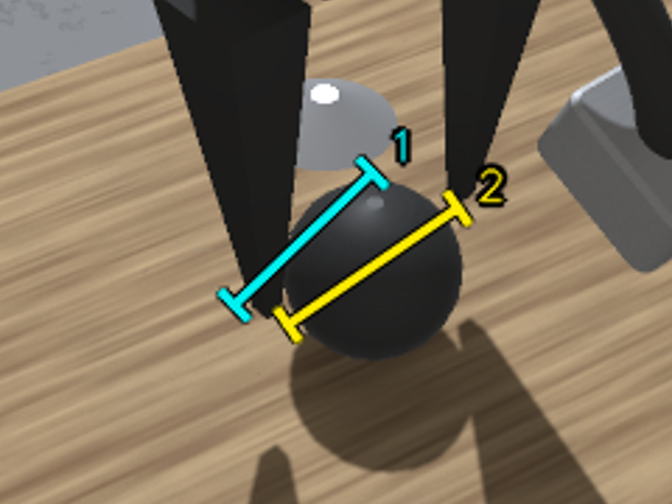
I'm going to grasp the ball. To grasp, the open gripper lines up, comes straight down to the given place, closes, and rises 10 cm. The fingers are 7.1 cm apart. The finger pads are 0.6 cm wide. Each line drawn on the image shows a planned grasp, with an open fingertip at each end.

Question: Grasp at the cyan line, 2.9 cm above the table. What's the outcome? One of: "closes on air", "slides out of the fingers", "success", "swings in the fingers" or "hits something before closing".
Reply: slides out of the fingers
